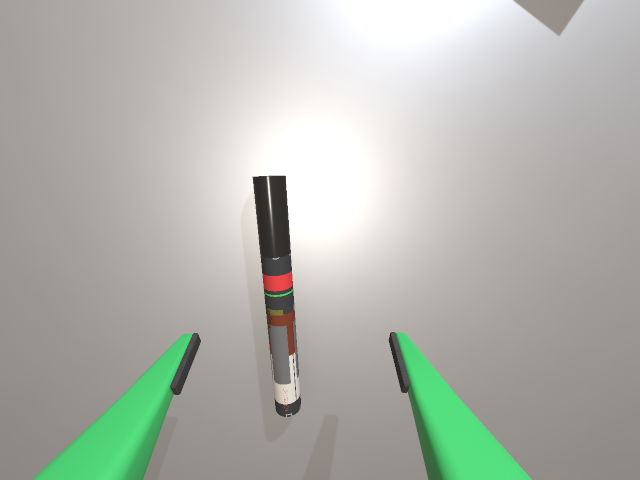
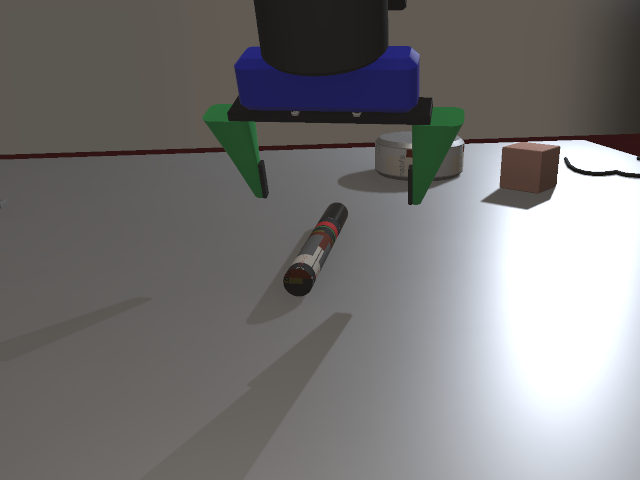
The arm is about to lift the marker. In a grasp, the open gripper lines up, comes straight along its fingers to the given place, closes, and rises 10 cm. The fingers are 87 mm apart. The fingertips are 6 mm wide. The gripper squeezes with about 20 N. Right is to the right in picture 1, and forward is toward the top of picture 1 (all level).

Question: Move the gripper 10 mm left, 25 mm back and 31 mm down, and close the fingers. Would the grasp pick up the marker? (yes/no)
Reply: yes

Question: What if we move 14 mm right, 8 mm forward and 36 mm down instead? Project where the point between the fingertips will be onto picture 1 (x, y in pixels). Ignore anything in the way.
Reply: [323, 287]

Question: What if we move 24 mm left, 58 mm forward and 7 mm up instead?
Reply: [226, 213]
